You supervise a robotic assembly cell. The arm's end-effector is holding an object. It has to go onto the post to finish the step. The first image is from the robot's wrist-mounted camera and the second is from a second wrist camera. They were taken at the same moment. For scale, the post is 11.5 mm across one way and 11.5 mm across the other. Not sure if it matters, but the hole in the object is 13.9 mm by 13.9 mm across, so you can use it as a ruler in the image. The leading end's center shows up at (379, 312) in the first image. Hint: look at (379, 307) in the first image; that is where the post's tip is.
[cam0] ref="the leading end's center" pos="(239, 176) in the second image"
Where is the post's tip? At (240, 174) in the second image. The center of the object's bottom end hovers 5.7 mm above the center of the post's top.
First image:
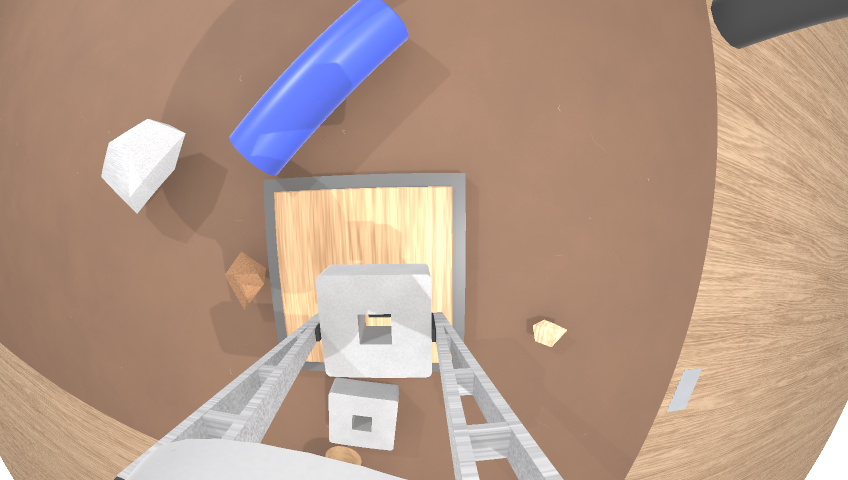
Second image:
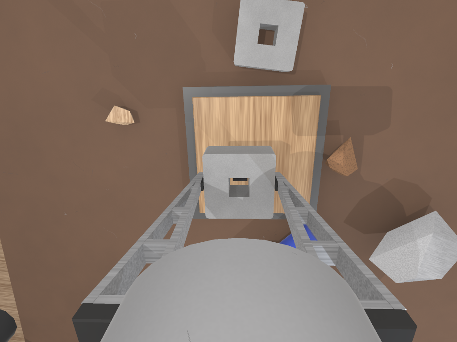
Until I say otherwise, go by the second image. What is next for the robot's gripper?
It's lined up and straight, so guide it straight on.
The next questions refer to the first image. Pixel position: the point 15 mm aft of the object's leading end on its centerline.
(376, 324)
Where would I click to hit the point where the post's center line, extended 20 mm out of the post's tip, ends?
(374, 322)
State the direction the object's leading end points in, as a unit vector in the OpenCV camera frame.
[-0.03, -0.15, 0.99]
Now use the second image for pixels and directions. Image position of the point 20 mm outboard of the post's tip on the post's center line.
(240, 184)
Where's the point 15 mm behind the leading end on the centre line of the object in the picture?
(239, 184)
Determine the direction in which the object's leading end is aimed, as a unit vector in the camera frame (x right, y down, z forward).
[0.04, -0.34, 0.94]
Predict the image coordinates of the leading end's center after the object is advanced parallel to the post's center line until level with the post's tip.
(239, 173)
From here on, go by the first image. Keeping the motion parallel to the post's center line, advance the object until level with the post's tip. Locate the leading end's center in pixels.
(380, 308)
